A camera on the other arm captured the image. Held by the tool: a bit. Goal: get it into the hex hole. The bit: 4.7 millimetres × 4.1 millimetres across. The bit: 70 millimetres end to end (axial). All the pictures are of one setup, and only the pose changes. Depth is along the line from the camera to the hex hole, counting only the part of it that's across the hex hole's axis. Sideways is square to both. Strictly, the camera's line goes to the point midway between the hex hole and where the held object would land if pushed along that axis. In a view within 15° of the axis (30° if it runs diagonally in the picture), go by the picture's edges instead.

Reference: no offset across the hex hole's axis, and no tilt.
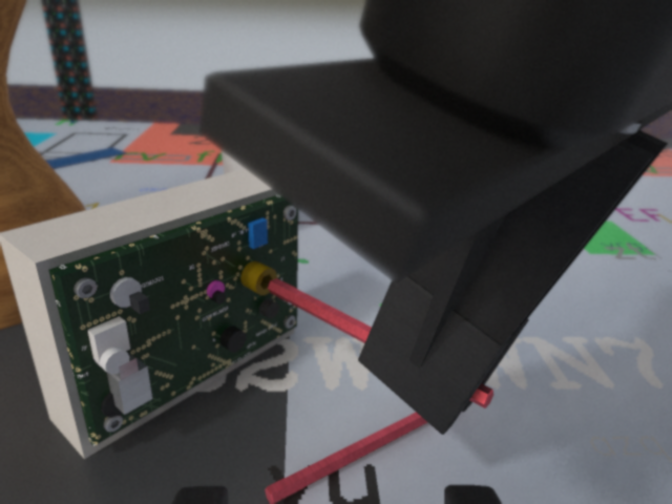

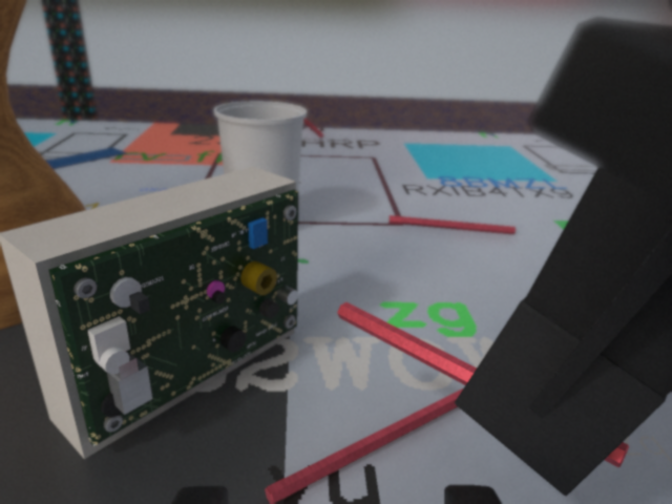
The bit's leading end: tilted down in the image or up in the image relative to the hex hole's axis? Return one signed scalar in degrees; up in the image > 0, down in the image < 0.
0.5
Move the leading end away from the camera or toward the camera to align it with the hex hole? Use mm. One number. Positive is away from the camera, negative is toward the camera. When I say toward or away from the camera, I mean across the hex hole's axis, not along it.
2
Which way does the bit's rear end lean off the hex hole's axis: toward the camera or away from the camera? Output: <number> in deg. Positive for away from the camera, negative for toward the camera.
-0.5
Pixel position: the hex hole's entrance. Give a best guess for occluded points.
(266, 281)
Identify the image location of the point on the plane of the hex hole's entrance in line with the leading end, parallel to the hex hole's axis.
(266, 271)
